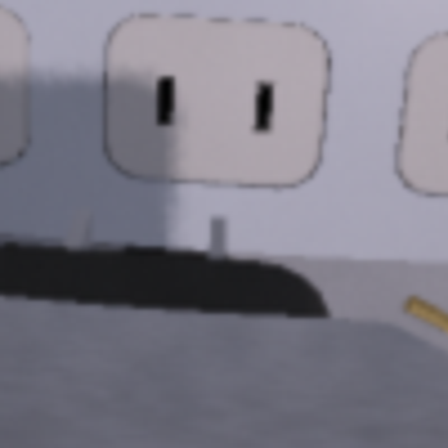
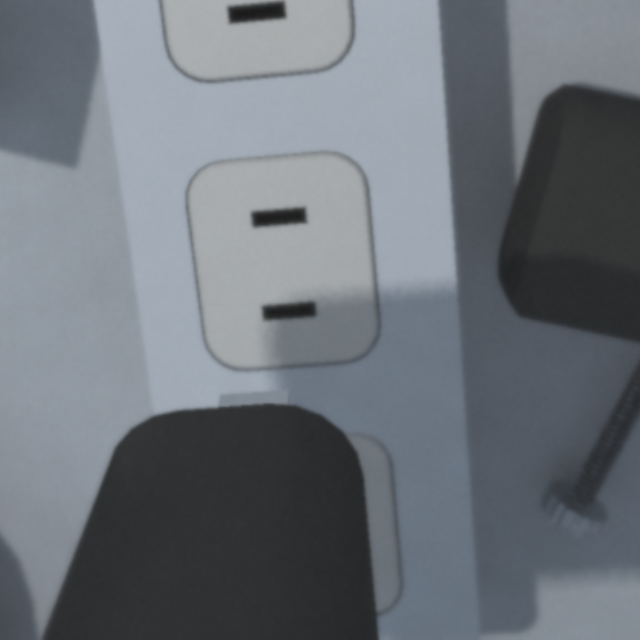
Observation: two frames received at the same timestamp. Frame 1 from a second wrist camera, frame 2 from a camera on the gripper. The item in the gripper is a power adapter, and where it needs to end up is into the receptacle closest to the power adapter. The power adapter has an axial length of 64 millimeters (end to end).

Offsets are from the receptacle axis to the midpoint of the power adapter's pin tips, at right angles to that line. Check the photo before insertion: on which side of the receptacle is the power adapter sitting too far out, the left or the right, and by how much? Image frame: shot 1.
The left, 4.6 mm
